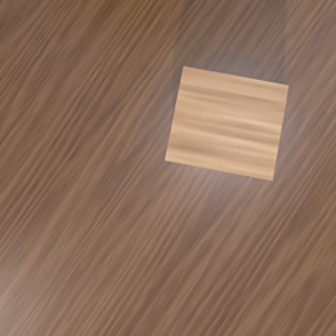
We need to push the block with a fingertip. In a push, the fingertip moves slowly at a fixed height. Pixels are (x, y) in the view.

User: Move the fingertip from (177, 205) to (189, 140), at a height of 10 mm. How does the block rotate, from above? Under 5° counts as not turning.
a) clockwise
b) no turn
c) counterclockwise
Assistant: a
